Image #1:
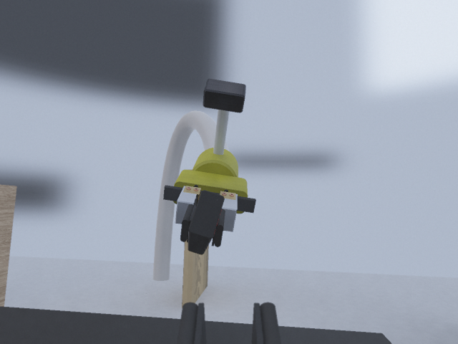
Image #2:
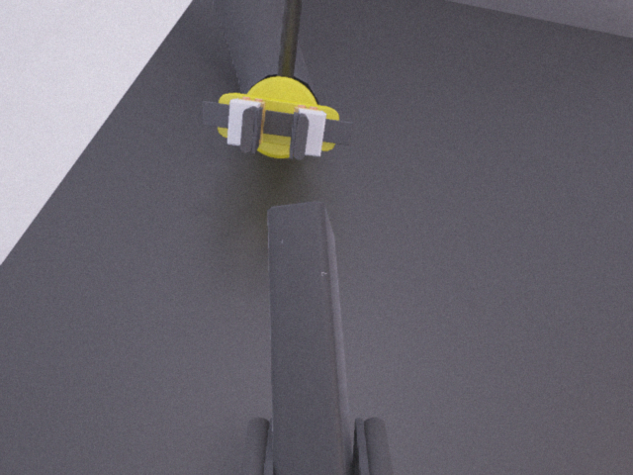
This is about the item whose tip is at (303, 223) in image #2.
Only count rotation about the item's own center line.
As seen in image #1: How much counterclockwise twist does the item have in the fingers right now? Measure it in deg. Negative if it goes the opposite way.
-8
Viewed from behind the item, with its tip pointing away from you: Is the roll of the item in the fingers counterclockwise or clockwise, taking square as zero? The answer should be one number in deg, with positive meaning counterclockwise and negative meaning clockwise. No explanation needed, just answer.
8
